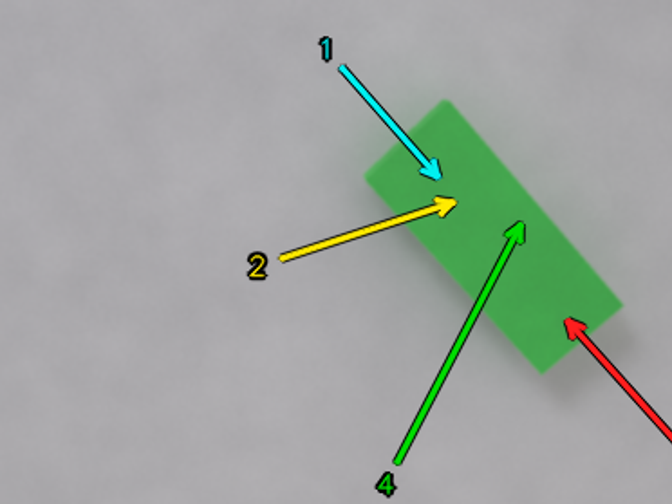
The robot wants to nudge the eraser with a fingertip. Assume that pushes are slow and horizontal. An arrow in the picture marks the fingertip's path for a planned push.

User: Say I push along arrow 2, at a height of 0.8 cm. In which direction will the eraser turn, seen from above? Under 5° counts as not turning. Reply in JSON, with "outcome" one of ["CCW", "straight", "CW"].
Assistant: {"outcome": "CW"}

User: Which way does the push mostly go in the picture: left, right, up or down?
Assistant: right

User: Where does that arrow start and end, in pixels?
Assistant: From (282, 258) to (452, 202)
